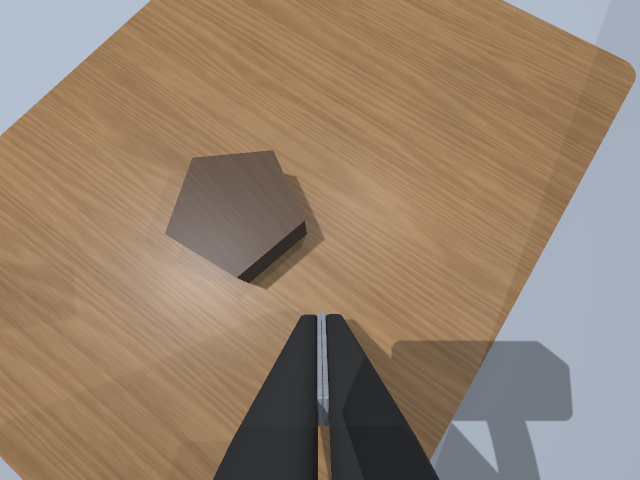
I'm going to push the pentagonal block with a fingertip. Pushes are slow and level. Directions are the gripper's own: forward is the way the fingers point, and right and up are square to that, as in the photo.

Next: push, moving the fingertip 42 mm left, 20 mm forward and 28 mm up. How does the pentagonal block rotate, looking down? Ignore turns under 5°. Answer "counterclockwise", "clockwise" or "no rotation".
clockwise
